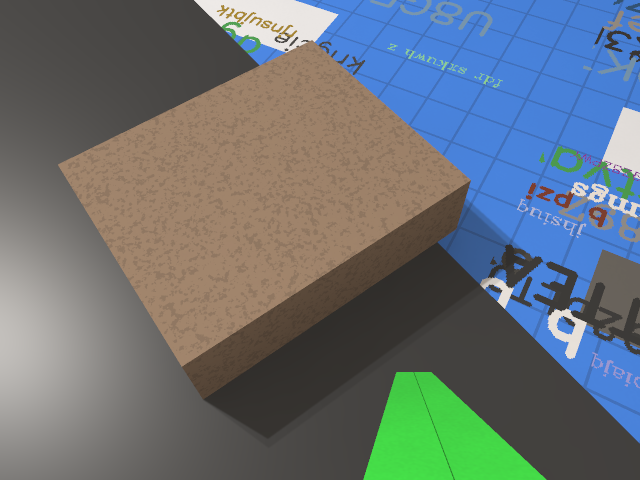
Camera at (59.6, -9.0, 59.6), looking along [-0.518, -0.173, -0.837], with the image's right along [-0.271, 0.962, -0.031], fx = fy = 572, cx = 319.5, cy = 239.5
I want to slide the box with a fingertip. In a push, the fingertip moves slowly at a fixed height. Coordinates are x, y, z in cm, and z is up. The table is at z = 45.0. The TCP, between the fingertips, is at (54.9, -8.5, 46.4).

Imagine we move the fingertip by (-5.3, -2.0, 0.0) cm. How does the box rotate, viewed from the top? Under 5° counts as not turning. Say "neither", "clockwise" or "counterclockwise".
counterclockwise
